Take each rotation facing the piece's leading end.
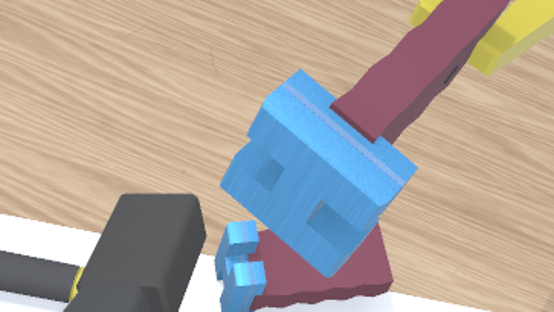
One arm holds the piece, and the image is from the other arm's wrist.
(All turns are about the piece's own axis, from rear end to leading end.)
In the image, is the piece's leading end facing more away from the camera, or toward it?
toward

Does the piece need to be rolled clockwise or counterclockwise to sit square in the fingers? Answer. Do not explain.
counterclockwise
